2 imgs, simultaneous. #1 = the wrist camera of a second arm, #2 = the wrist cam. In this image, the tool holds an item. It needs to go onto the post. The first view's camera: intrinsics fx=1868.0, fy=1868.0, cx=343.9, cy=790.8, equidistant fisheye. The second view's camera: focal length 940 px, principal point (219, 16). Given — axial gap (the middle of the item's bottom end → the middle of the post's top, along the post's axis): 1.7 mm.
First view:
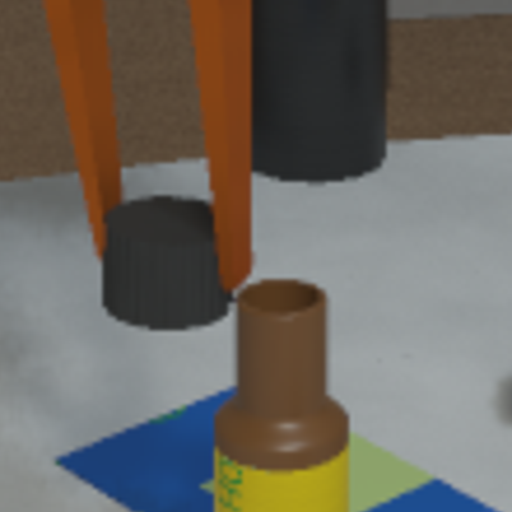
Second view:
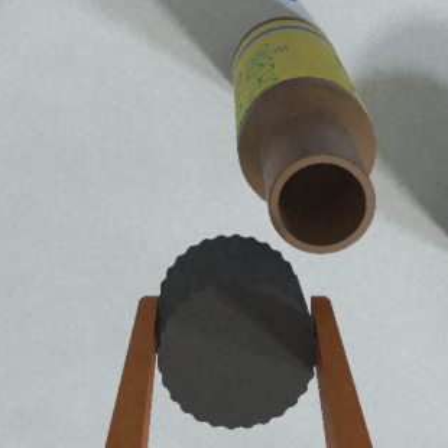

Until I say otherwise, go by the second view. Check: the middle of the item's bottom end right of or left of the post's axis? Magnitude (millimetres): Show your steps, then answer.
Leading end at (230, 302), post at (322, 204)
Gap along the axis ≈ 1.7 mm
Pushed straight on, it lands at (229, 296)
Its miss has a component of 103.5 px left
Scale that way ≈ 7.44 px/mm
Offset = 103.5 / 7.44 = 13.9 mm
So: Left, 13.9 mm
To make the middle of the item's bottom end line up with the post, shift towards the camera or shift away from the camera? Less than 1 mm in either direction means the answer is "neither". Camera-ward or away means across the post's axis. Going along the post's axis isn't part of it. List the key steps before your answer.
The second view: leading end at (230, 302), post at (322, 204)
The first view: leading end at (166, 303), post at (280, 296)
Let g be the gap along the axis, d the offset away from the second view's camera, and s the offset to the right in the second view
s ≈ -13.9 mm
In the second view it looks 9.4 mm out along the axis: 0.4 g + 0.91 d + 0.12 s = 9.4
In the first view it looks -0.8 mm out along the axis: 0.91 g - 0.39 d - 0.15 s = -0.8
Solving: g = 1.7 mm, d = 11.4 mm
So: Towards
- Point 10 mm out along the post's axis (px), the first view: (280, 237)
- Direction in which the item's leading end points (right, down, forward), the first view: [-0.08, 0.77, 0.64]
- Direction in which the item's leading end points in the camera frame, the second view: [-0.06, -0.17, 0.98]
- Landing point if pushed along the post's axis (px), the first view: (167, 313)
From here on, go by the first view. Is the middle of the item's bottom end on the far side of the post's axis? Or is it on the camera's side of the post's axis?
Camera's side
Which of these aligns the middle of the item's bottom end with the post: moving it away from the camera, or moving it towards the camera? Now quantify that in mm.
Away, 5.1 mm
